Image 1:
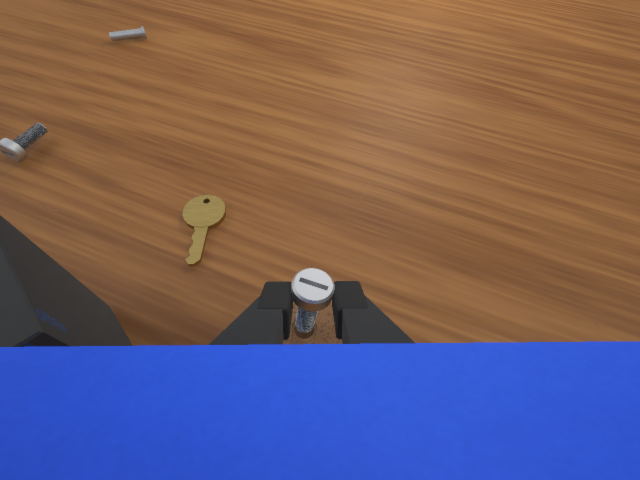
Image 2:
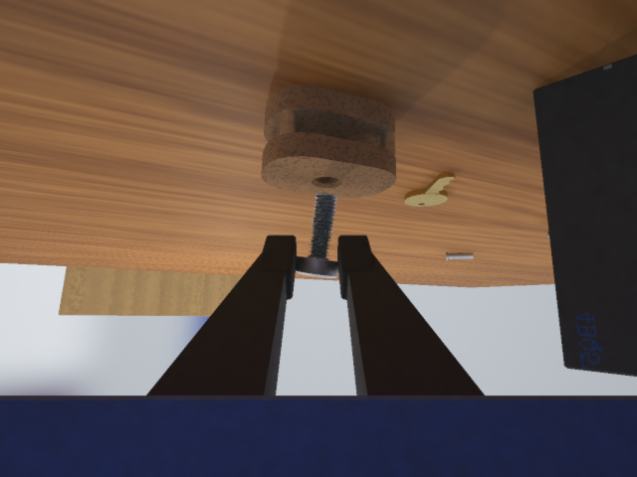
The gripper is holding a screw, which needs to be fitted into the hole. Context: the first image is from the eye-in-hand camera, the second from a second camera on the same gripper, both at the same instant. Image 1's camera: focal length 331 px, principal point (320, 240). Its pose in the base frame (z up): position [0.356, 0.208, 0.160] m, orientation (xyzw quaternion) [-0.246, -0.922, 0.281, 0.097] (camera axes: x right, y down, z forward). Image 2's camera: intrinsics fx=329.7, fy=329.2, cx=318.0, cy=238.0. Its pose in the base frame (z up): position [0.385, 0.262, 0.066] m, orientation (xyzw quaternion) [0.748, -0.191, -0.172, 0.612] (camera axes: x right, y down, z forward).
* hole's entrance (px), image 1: (304, 328)
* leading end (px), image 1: (304, 324)
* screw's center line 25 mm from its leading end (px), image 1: (312, 289)
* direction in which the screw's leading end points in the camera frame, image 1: [-0.15, 0.68, 0.72]
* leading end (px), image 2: (326, 195)
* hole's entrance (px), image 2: (326, 182)
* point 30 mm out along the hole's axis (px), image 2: (325, 266)
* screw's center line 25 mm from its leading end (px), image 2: (317, 265)
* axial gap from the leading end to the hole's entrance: 5 mm
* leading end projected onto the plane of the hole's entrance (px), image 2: (327, 182)
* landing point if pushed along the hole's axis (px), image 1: (304, 328)

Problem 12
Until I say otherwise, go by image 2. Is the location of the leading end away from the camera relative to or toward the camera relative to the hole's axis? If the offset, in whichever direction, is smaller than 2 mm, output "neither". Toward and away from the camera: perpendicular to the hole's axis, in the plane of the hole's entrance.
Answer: neither

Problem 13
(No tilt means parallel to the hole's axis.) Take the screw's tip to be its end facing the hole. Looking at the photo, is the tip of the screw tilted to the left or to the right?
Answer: To the right.

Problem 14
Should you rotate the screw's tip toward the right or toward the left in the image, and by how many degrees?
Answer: Toward the left, 7°

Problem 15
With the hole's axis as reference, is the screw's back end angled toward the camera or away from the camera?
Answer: away

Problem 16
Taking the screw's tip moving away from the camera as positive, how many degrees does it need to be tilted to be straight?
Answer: 9°

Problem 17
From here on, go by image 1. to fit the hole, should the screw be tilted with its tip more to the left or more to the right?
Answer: right

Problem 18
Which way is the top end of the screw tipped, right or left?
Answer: It's tipped right.
